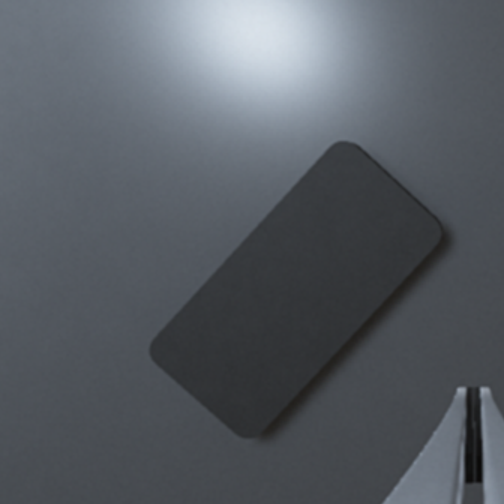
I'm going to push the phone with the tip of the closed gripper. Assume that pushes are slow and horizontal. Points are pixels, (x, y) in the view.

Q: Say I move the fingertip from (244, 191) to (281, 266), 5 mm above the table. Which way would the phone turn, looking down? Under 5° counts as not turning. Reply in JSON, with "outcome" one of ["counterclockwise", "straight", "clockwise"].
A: {"outcome": "straight"}
